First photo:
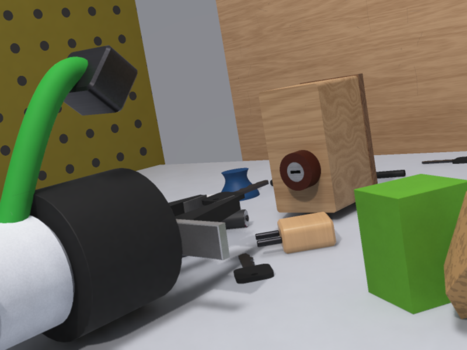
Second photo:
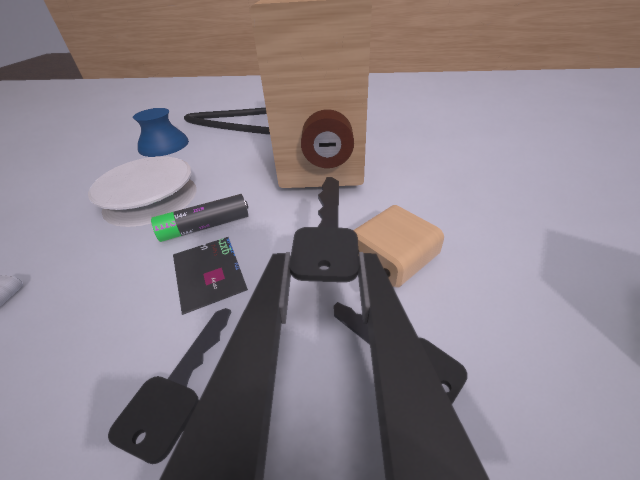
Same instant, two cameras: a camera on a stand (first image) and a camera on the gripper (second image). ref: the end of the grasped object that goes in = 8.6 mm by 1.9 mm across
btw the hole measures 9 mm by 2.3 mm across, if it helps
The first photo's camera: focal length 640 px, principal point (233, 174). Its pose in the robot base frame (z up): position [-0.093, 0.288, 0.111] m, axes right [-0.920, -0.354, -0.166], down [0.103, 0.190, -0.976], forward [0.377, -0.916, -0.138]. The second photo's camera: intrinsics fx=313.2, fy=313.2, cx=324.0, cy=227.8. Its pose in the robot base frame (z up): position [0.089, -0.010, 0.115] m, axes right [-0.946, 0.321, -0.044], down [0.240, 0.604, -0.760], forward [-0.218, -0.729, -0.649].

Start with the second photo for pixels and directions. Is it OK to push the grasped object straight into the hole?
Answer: Not yet. Tilt the grasped object's back end 3 degrees right, pivoting on its leading end. Turn it 3 degrees counterclockwise, as seen from its back end. Move the grasped object 1 mm left and 1 mm away from the camera. Then guide it straight in.
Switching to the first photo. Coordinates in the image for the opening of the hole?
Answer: (295, 172)
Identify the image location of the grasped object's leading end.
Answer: (266, 181)
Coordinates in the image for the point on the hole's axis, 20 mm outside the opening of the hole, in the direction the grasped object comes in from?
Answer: (279, 177)
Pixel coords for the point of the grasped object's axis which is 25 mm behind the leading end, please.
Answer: (242, 190)
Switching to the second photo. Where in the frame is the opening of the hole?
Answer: (327, 144)
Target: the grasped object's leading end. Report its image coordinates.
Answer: (329, 179)
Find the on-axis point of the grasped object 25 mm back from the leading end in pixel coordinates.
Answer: (327, 215)
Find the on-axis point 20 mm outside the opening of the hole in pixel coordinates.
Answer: (327, 163)
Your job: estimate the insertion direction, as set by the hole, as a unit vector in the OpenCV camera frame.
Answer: [0.00, -0.65, 0.76]
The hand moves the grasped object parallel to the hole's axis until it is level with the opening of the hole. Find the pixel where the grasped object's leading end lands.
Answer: (328, 142)
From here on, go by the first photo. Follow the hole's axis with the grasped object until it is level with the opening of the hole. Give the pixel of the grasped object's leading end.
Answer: (295, 170)
